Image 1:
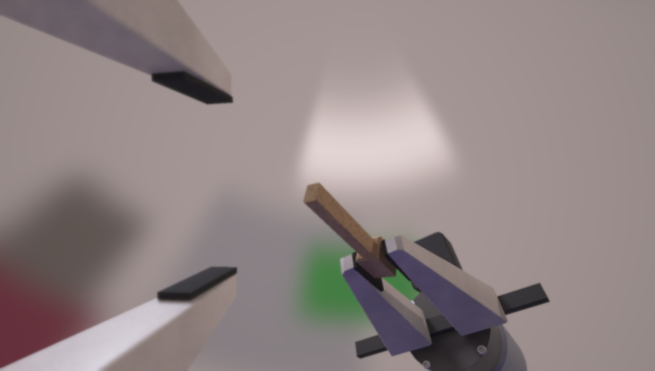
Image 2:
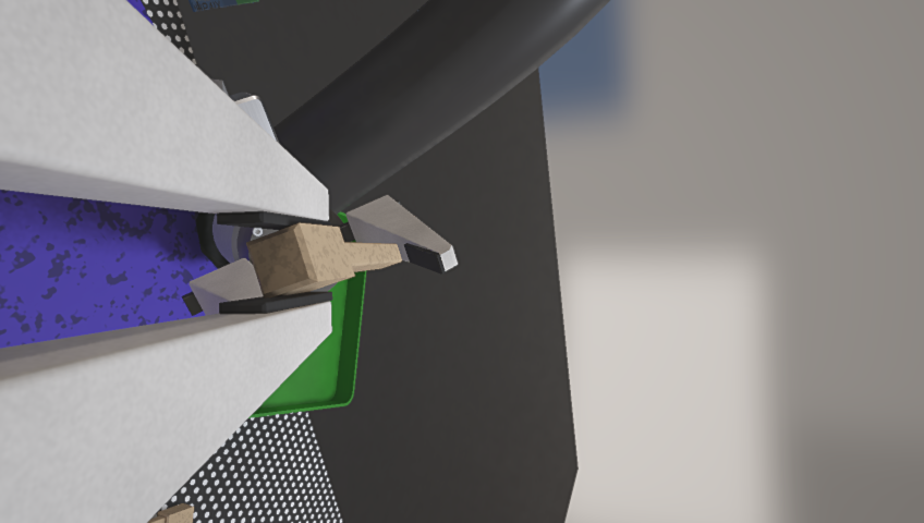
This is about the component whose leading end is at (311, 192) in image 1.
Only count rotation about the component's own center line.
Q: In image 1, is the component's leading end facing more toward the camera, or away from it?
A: toward

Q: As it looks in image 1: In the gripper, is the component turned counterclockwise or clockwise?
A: clockwise
